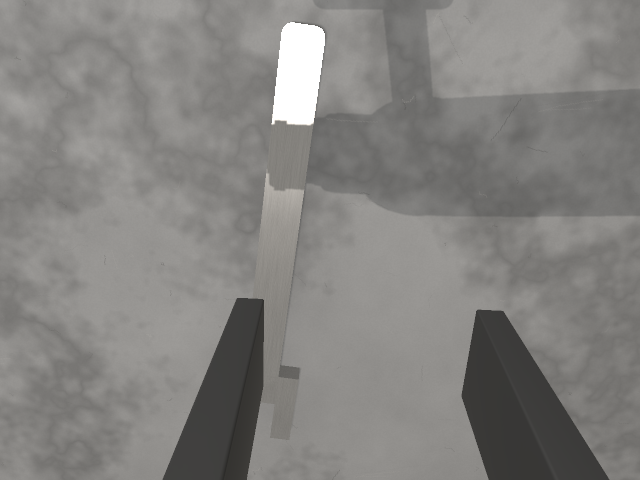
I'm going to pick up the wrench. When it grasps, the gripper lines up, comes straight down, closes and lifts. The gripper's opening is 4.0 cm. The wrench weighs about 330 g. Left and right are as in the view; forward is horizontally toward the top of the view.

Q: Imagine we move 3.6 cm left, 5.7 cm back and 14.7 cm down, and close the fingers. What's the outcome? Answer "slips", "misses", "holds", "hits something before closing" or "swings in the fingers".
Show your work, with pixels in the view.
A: Open fingertips: (226, 272) and (310, 276)
Their height above the table: 0.7 cm
Way in: clear.
The fingers overlap it by 0.3 cm from their tips.
Width at the pads: 1.8 cm
Once gripped, the pads press on it head-on.
Weight: about 330 g
Center of mass: (274, 275), 0.1 cm horizontally from the middle of where it's gripped
The pads can hold that.
Answer: holds

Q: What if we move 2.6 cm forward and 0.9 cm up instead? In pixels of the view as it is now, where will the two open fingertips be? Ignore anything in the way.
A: (251, 242) and (497, 254)

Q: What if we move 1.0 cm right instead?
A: (314, 345) and (520, 355)
